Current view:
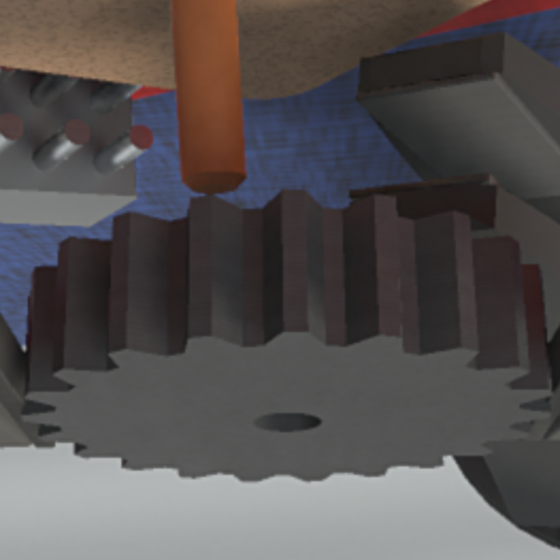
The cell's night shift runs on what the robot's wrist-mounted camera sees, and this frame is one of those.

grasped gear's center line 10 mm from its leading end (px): (287, 409)
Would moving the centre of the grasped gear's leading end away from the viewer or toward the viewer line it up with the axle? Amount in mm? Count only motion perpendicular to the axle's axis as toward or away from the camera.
6.0 mm toward
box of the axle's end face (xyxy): [191, 183, 237, 194]
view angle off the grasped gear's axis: 68°
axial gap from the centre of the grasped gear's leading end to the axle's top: 9.9 mm
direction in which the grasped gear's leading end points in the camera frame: [-0.01, -0.95, 0.30]
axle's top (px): (214, 189)
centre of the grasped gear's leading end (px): (285, 305)
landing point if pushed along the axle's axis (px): (279, 200)
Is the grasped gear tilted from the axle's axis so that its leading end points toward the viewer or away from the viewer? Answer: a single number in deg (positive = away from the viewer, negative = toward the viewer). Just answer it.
14
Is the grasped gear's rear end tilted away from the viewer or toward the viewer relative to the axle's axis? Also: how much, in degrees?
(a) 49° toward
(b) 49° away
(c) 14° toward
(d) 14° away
c
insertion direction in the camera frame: [-0.06, -1.00, 0.06]
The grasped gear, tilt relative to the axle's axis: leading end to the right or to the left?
right
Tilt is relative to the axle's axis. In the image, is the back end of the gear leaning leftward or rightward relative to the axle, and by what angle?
Leftward, 3°
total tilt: 14°
